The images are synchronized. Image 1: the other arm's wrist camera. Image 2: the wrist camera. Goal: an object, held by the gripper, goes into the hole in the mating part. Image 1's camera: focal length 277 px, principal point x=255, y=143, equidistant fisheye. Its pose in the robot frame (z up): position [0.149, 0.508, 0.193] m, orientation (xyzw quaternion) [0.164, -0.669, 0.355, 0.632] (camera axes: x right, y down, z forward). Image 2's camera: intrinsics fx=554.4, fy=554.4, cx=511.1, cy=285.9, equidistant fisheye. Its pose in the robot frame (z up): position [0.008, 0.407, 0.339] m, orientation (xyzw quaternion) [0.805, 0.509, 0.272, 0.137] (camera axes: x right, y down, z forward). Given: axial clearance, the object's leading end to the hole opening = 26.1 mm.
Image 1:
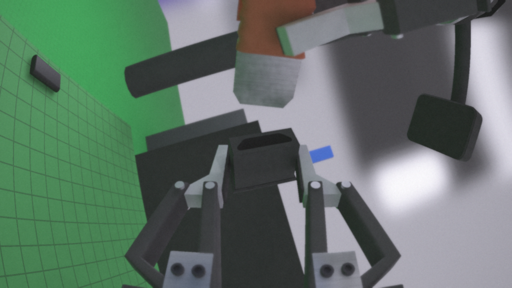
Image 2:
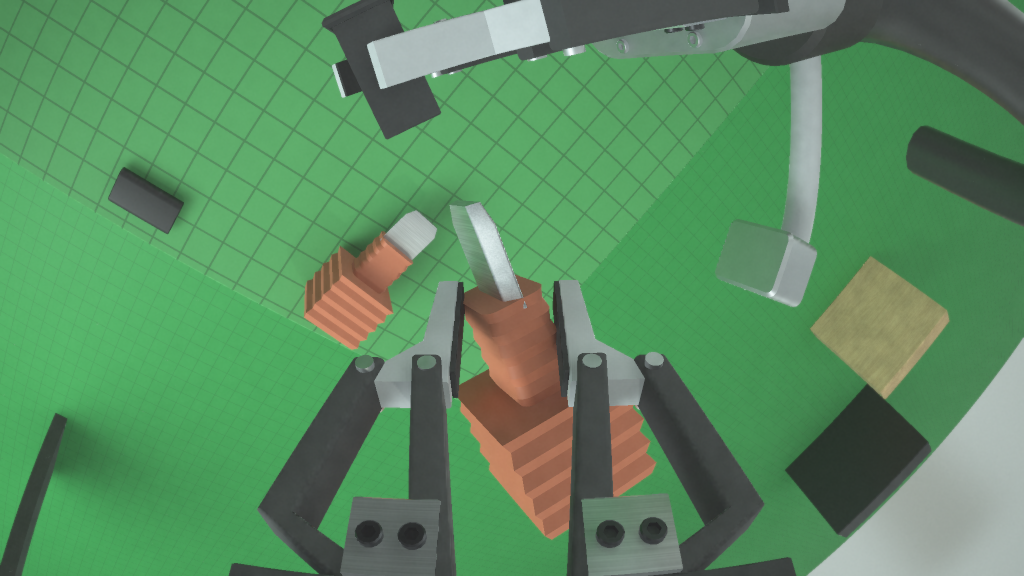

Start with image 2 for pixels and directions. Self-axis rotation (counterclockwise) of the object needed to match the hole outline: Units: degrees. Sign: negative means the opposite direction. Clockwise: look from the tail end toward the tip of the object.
15

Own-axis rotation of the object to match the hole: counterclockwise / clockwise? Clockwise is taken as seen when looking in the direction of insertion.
Counterclockwise

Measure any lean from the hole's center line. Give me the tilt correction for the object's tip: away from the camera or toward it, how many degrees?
Toward the camera, 7°

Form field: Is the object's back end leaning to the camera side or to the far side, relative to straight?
The back end leans 7° to the camera side.

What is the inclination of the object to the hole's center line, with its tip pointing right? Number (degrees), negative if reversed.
4

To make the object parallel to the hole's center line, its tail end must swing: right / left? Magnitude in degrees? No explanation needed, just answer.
Right, 4°

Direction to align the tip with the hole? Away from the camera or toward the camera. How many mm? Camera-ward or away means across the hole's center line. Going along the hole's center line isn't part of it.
Toward, 2.9 mm

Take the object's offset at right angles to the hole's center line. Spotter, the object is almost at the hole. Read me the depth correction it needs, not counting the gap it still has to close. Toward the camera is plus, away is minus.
+2.9 mm
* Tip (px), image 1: x=261, y=104
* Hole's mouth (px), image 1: x=263, y=140
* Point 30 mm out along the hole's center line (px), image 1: x=266, y=92
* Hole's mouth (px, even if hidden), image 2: x=411, y=119
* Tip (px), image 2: x=462, y=203
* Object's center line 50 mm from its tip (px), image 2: x=525, y=362
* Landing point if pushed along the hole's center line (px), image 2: x=420, y=114
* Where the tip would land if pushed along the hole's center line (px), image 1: x=259, y=145
